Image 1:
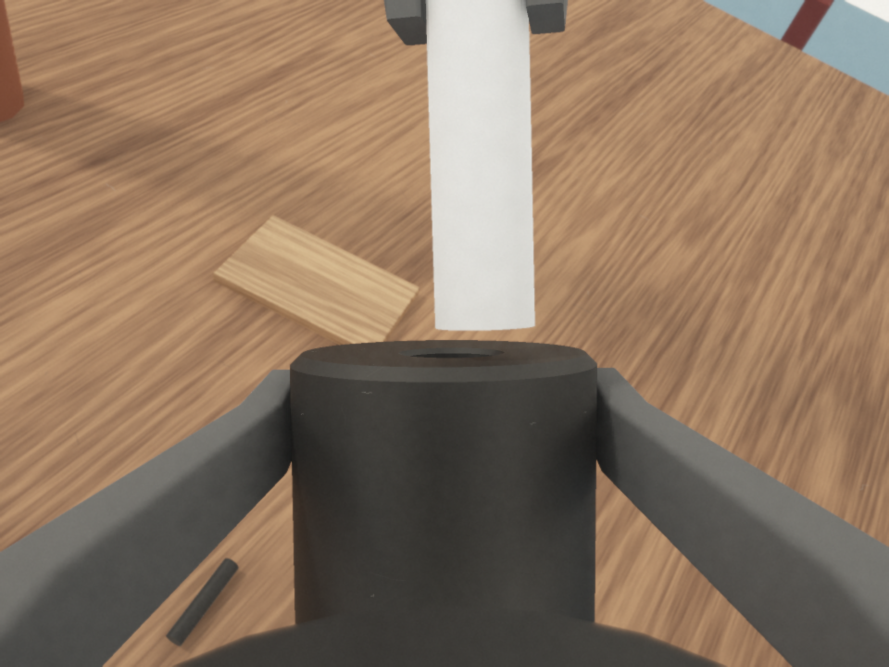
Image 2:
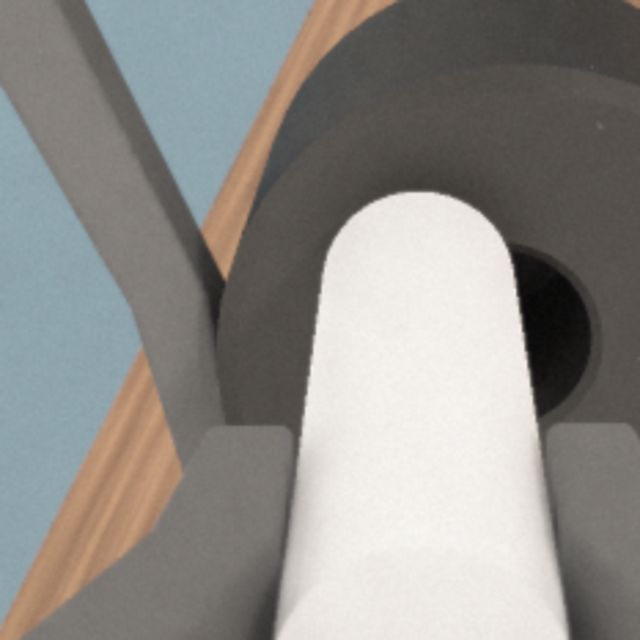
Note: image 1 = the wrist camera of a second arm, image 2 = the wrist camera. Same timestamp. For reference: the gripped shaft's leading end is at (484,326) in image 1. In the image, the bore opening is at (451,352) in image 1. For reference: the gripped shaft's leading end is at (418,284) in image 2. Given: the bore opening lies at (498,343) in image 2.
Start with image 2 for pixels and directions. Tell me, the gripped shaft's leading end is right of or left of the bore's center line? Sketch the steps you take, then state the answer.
Tip at (418,284), bore at (498,343)
Gap along the axis ≈ 5.2 mm
Pushed straight in, it lands at (419,266)
Its miss has a component of 78.9 px left
Scale that way ≈ 11.0 px/mm
Offset = 78.9 / 11.0 = 7.2 mm
=> Left
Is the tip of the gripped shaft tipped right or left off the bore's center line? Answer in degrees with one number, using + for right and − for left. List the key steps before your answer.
Tip at (418,284)
50 mm back along its center line: (420,505)
If it were straight, that would be at (403,511)
The difference has a component of 16.5 px right
At about 15.04 px/mm, that's 16.5 / 15.04 = 1.1 mm
Its rear end leans asin(1.1 / 50) = 1° that way, so its tip points left
=> -1
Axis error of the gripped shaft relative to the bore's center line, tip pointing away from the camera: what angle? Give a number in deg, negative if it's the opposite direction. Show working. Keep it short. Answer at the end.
If it were straight, the gripped shaft would be seen about 18° from end-on
It's seen about 17° from end-on
Its rear end leans 18 - 17 = 1° towards the camera, so its tip points away from the camera
=> +1
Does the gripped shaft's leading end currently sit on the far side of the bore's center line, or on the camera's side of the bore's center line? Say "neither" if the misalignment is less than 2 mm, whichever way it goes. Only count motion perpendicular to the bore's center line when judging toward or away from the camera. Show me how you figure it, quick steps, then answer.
Image 2: tip at (418,284), bore at (498,343)
Image 1: tip at (484,326), bore at (451,352)
Let g be the gap along the axis, d the offset away from image 2's camera, and s the offset to the right in image 2
s ≈ -7.2 mm
In image 2 it looks -5.5 mm out along the axis: 0.33 g + 0.94 d + 0.05 s = -5.5
In image 1 it looks 4.4 mm out along the axis: 1.0 g + 0.09 d + 0.02 s = 4.4
Solving: g = 5.2 mm, d = -7.3 mm
=> Camera's side
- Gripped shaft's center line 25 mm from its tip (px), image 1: (481,177)
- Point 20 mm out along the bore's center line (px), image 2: (501,422)
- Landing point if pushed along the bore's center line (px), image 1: (485,357)
